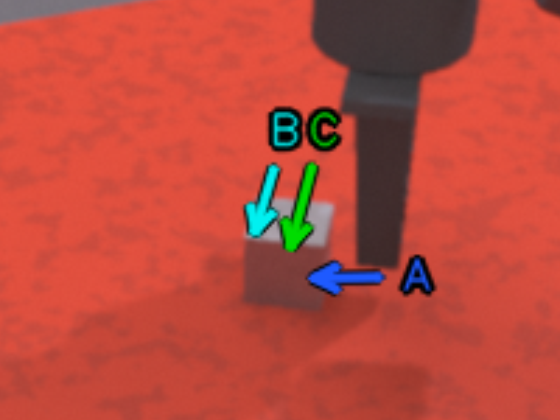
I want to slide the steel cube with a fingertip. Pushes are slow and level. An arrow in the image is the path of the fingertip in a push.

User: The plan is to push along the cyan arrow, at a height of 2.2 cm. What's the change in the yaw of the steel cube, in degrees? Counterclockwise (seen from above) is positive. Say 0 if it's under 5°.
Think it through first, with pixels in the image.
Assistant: The push goes from [273, 168] to [255, 231].
In the image, it goes mostly down.
The center of mass is at [288, 253]. Projected to the push's height, it's at [289, 235].
The push's line passes left of the center of mass.
Pushing down, left of the center of mass, turns it counterclockwise.
Answer: 32
